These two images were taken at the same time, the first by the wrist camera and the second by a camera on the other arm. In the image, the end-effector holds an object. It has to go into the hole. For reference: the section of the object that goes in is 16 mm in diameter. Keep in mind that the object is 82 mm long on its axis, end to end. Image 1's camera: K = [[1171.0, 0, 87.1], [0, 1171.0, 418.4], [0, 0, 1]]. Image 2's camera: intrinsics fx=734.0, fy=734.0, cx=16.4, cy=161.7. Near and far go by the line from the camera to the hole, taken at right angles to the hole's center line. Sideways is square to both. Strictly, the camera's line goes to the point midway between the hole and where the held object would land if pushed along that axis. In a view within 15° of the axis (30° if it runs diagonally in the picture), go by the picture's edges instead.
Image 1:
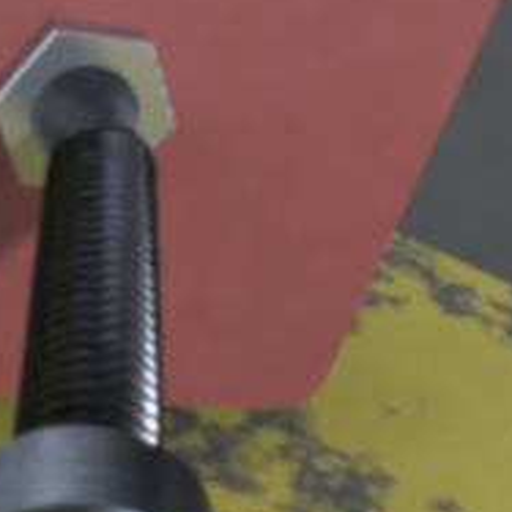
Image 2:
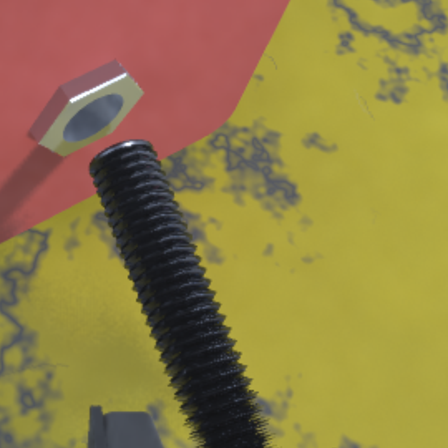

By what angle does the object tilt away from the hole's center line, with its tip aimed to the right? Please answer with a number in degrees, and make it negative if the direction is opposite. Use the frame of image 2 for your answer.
+13

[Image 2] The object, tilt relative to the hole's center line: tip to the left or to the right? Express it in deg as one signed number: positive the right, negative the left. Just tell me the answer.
+13

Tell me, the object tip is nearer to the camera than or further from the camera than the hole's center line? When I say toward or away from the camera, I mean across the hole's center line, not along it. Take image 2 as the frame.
Further

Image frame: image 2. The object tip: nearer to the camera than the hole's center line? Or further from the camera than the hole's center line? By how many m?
Further, 0.0024 m
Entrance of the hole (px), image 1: (85, 117)
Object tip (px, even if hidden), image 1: (101, 168)
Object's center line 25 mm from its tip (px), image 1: (97, 264)
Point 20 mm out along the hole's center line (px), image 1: (114, 189)
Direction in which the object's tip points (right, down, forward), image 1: [0.03, -0.64, 0.76]
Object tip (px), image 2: (120, 156)
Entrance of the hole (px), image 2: (93, 118)
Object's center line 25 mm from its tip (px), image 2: (160, 256)
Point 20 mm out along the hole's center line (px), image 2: (142, 186)
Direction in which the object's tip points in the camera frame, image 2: [-0.27, -0.85, 0.45]
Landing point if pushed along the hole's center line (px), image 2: (95, 122)
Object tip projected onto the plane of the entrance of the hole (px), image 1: (86, 132)

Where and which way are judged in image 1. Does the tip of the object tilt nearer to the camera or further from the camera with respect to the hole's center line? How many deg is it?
Further, 7°

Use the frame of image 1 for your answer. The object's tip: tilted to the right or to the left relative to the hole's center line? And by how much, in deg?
Right, 12°

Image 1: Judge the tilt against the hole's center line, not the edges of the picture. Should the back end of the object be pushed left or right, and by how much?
Right, 12°
